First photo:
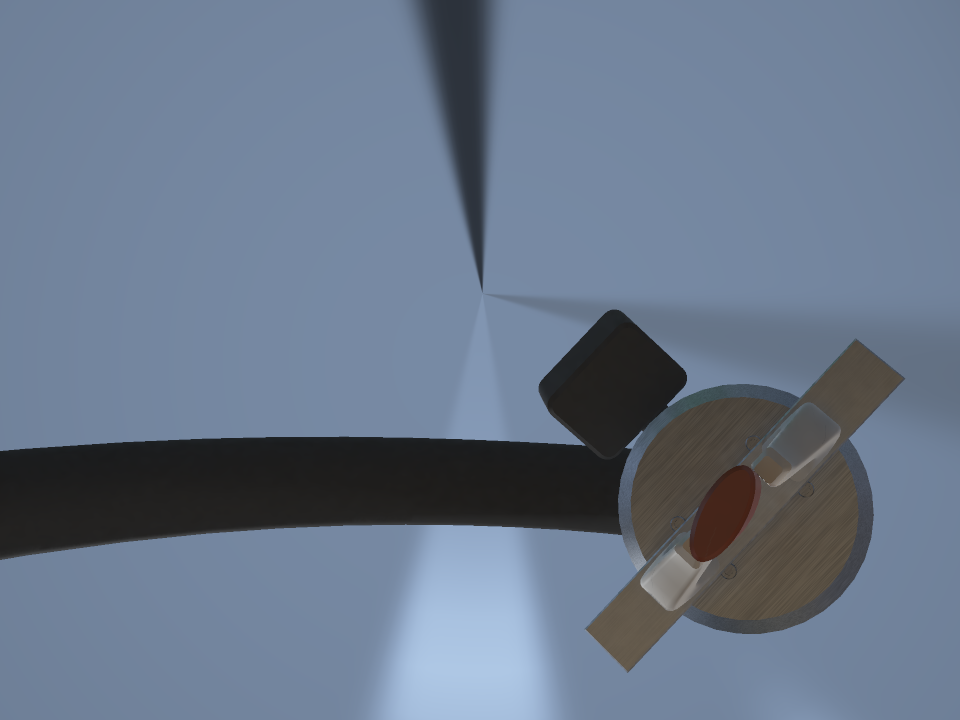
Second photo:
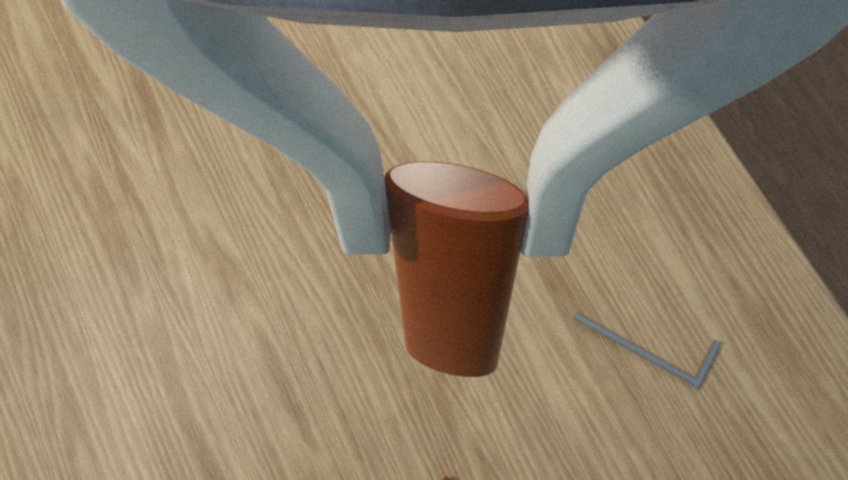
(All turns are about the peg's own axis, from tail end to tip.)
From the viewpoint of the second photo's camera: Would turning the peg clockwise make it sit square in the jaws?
No
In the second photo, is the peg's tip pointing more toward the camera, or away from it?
Away
